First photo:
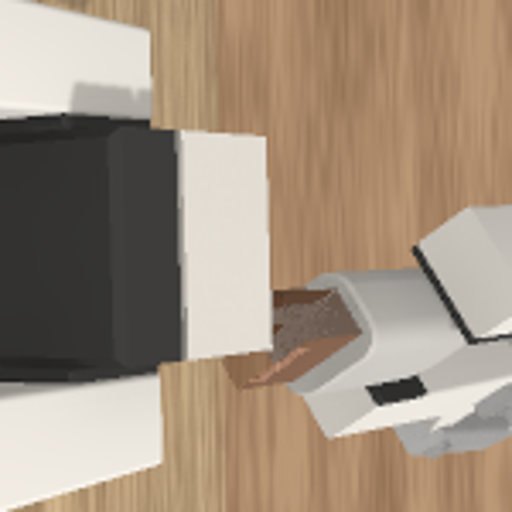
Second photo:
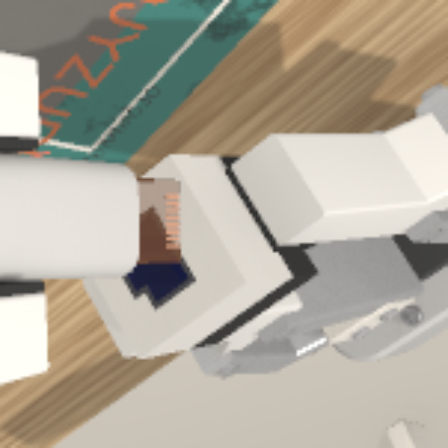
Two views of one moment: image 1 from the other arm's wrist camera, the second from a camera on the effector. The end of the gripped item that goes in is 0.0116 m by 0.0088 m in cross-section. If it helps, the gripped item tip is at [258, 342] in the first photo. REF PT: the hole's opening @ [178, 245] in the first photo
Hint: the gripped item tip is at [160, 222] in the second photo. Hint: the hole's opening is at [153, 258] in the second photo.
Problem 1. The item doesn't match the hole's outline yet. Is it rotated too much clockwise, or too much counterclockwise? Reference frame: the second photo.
It's rotated too much clockwise.
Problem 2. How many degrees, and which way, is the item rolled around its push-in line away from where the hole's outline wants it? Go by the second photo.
32.0° clockwise.
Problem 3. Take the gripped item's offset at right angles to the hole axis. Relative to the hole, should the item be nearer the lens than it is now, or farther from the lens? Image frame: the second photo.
Farther
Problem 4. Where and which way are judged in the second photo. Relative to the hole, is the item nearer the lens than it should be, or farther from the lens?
Nearer
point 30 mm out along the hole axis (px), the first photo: [313, 241]
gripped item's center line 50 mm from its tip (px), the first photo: [427, 321]
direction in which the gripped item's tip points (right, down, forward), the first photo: [-0.55, 0.01, -0.83]
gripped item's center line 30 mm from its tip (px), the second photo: [35, 219]
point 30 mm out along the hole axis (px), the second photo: [42, 267]
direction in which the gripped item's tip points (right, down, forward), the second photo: [0.60, 0.02, 0.80]
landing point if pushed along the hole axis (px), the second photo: [211, 219]
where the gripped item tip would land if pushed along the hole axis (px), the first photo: [186, 351]
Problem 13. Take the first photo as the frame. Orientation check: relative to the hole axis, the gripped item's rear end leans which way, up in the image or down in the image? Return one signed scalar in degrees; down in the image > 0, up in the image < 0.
0.3
